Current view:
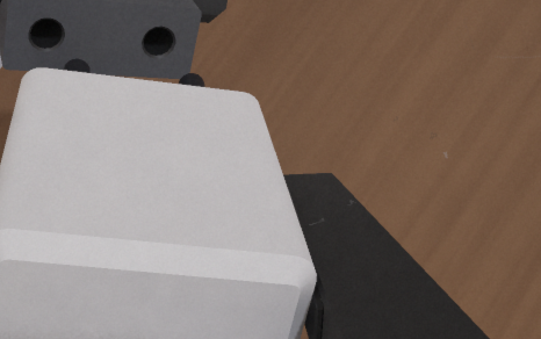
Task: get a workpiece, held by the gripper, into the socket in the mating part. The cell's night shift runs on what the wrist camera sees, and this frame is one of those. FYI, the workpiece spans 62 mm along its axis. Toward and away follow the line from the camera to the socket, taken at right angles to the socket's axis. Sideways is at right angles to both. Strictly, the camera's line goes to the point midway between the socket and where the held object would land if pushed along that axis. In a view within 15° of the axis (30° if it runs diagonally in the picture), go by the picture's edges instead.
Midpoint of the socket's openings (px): x=104, y=38
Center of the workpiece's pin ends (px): x=134, y=76
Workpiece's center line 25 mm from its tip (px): x=137, y=148
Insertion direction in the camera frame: [-0.28, -0.46, 0.84]
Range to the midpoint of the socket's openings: 14.4 cm
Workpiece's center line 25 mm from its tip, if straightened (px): x=173, y=152
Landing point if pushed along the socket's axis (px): x=128, y=65

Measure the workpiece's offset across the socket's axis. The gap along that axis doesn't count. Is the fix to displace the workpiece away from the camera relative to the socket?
No

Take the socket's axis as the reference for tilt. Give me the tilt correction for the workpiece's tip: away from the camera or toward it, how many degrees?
Toward the camera, 7°

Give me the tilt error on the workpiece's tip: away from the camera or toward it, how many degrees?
Away from the camera, 7°

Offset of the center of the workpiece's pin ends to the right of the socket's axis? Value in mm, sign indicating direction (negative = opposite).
2

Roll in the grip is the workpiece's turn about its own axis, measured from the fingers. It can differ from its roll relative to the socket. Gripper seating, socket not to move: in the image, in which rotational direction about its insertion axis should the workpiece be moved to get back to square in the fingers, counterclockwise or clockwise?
Counterclockwise

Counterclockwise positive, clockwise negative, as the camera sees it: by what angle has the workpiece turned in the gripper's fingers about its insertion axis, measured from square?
-10°

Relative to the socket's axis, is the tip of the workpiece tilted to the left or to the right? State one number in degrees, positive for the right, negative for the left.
10
